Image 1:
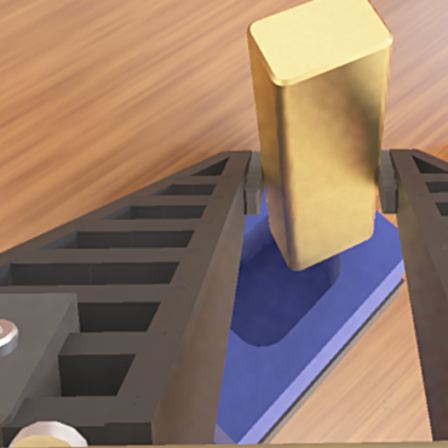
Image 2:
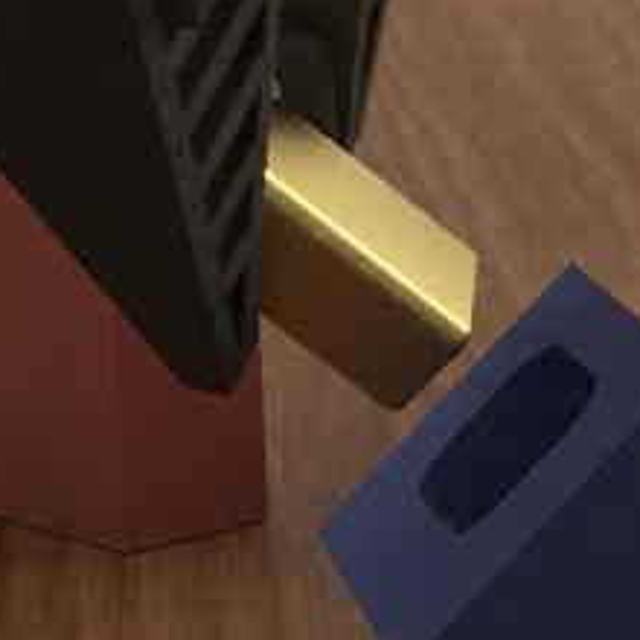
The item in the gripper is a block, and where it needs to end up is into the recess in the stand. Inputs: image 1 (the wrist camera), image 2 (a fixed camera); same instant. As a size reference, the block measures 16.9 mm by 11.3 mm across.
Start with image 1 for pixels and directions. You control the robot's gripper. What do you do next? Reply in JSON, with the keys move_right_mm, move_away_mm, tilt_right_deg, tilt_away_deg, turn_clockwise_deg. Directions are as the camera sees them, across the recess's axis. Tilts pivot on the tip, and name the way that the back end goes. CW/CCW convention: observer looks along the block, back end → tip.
{"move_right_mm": -7.6, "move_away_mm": -6.8, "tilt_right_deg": 5, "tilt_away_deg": -2, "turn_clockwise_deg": -22}

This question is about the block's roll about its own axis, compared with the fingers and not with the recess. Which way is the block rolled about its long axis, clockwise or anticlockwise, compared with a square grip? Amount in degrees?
anticlockwise, 25 deg
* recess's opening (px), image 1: [272, 275]
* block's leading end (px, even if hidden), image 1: [321, 229]
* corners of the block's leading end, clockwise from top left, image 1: [270, 224], [347, 190], [372, 235], [293, 271]
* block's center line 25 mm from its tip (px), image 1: [320, 159]
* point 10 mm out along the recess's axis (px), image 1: [274, 255]
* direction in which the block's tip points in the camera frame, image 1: [-0.01, 0.61, 0.79]
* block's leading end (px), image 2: [437, 335]
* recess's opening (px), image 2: [505, 437]
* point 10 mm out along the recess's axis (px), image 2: [424, 363]
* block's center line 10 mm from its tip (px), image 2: [352, 269]
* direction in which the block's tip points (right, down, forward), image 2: [0.75, 0.58, 0.31]
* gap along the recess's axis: 8.3 mm
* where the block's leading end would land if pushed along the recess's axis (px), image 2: [501, 395]
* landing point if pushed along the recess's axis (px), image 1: [317, 247]

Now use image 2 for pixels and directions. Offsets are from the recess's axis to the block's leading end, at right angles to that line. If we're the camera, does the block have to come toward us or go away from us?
toward us

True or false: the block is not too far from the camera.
False
